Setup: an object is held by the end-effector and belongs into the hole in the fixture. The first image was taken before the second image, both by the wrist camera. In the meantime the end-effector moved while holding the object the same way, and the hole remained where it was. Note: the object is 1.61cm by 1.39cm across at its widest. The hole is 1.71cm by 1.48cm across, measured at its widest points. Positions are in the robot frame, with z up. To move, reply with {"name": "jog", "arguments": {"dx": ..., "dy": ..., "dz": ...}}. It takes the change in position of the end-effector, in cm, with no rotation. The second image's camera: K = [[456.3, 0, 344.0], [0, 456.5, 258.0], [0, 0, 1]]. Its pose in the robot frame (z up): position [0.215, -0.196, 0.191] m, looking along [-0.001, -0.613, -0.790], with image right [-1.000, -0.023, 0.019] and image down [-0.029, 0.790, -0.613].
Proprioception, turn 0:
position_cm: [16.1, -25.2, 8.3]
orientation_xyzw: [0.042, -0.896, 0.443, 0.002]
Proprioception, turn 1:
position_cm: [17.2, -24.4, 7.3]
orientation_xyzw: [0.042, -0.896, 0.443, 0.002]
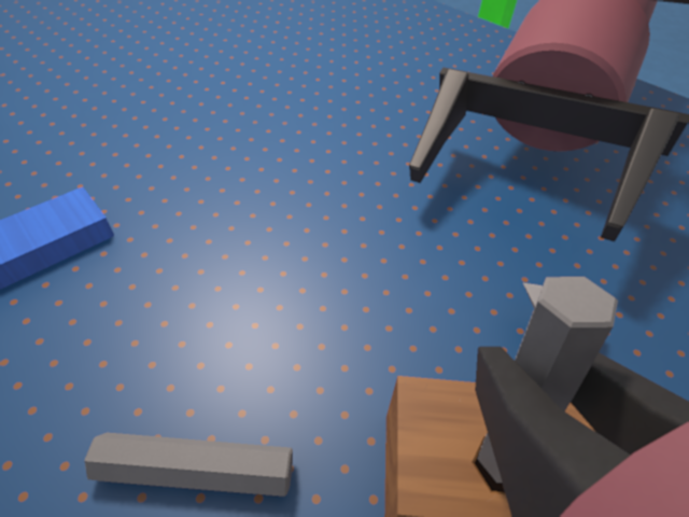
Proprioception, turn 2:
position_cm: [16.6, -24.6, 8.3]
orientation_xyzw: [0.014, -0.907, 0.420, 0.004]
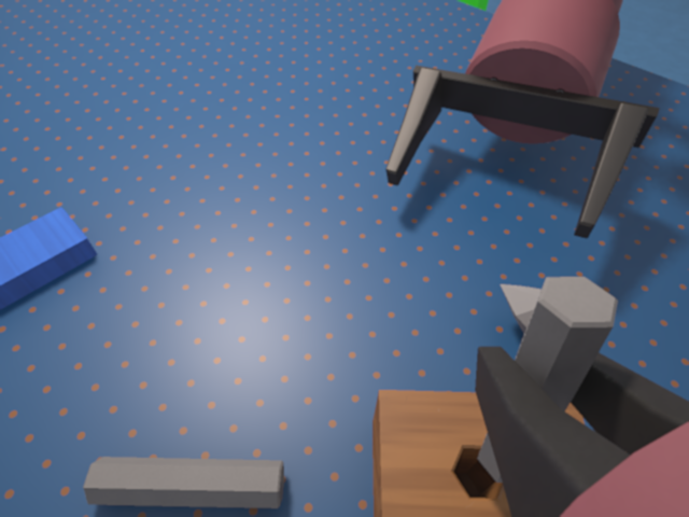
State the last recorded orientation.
[0.014, -0.907, 0.420, 0.004]

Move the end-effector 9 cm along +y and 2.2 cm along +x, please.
{"name": "jog", "arguments": {"dx": 2.2, "dy": 9.0, "dz": 0.0}}
